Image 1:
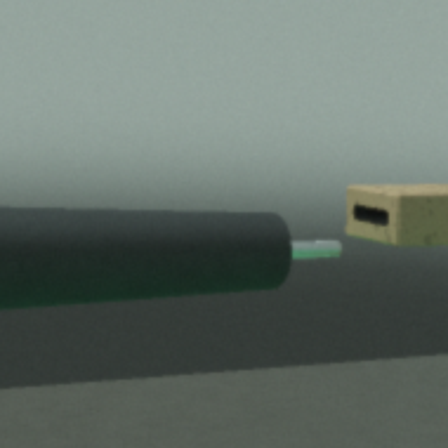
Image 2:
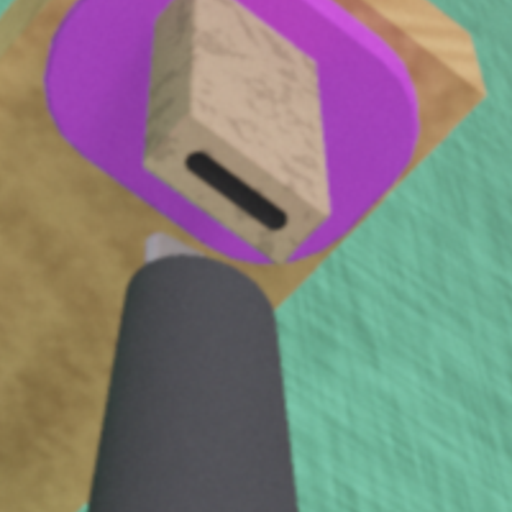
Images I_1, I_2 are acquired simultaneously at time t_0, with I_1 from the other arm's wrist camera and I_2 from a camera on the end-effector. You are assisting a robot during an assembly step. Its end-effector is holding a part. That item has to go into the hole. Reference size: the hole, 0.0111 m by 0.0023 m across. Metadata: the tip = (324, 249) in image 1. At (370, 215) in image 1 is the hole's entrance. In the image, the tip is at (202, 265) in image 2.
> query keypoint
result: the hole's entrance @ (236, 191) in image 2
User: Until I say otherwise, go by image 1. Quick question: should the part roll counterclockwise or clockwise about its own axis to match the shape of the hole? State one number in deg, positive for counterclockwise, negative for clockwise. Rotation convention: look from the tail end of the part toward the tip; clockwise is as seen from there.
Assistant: -9

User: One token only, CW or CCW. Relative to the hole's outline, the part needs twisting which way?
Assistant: CW

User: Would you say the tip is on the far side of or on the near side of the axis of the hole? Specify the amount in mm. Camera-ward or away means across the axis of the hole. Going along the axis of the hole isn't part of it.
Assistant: Far side, 0.6 mm

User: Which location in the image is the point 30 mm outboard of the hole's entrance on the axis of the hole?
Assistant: (166, 218)

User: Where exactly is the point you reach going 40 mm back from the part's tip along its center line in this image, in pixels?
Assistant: (39, 257)

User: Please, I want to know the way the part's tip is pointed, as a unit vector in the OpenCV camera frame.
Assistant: [0.89, 0.02, 0.45]

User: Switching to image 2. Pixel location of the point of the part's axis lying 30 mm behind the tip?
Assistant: (196, 473)

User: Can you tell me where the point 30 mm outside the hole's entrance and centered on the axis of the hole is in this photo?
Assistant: (238, 379)

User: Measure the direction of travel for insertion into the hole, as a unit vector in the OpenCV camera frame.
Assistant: [0.03, -0.42, 0.91]

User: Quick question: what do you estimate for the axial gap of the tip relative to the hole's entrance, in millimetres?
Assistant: 6.9 mm

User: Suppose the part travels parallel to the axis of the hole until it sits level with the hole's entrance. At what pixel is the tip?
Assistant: (202, 226)

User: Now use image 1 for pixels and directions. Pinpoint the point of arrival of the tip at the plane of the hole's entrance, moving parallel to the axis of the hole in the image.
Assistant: (369, 248)
